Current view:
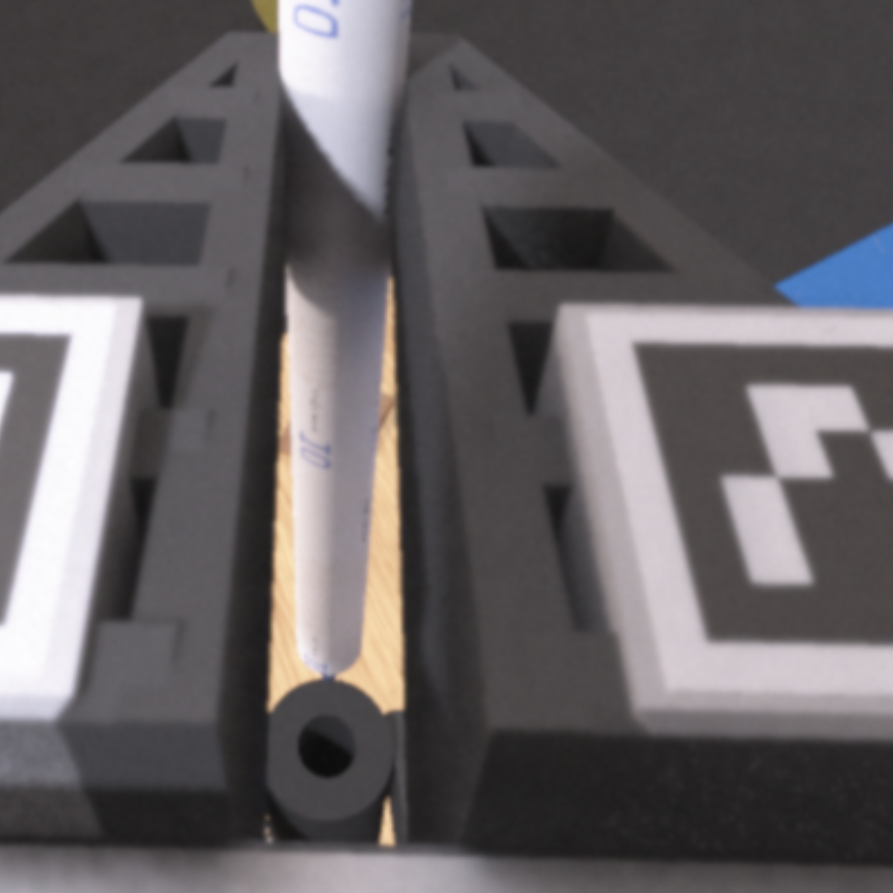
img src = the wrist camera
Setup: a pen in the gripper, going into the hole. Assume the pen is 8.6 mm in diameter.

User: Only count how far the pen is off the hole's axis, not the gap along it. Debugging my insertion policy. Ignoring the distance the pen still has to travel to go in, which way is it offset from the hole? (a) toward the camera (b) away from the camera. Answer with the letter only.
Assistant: b

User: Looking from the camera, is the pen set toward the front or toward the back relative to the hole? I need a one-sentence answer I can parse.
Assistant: It is set toward the back.

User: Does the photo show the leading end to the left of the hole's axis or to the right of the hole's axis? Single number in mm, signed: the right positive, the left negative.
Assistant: 0

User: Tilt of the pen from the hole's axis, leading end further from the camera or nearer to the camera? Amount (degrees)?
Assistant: Further, 1 deg

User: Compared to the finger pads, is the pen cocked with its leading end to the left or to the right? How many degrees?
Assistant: 0 deg

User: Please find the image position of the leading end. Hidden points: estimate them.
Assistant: (328, 679)

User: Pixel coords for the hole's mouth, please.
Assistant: (327, 745)

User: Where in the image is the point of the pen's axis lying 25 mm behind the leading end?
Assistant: (330, 600)

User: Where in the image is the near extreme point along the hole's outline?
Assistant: (326, 778)

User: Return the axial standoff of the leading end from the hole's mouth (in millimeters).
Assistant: 23 mm

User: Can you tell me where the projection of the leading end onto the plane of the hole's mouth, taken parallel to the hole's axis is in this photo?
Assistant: (327, 740)

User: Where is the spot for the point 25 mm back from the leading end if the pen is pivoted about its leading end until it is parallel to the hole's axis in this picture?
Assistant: (331, 597)
